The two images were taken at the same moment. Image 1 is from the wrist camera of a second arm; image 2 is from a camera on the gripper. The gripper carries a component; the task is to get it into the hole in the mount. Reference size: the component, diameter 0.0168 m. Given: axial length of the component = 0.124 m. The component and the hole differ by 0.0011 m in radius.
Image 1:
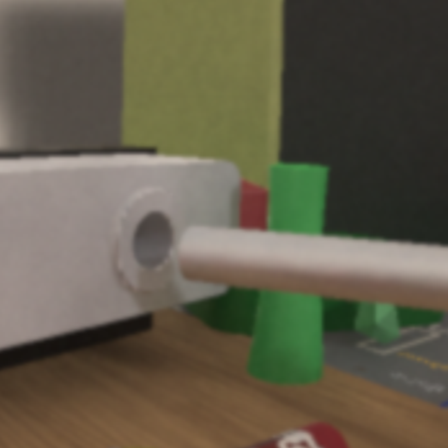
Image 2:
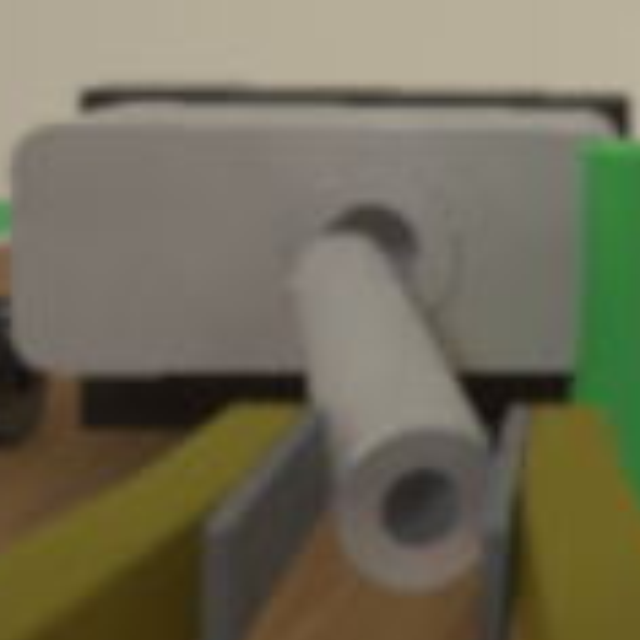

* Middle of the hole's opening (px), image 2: x=370, y=253
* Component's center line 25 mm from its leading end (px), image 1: x=267, y=260
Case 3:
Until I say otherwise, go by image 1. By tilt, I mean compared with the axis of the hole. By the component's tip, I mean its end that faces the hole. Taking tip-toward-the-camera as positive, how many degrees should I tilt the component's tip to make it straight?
-11.3 degrees
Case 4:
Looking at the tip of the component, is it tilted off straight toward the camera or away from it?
Toward
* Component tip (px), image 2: x=342, y=278
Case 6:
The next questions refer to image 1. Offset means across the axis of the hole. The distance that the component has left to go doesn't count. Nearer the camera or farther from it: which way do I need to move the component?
Farther from it.
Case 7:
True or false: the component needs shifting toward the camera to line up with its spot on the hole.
False
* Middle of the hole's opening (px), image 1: x=154, y=241
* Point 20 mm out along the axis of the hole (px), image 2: x=355, y=275
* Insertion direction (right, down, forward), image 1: [-0.70, -0.16, 0.69]
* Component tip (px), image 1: x=191, y=253
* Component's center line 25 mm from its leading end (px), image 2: x=351, y=305
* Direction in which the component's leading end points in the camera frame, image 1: [-0.84, -0.10, 0.54]
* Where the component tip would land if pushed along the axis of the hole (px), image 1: x=149, y=245
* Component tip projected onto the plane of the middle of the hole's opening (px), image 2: x=357, y=258
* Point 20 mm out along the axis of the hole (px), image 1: x=202, y=250
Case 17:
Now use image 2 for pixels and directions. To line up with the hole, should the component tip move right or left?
Right
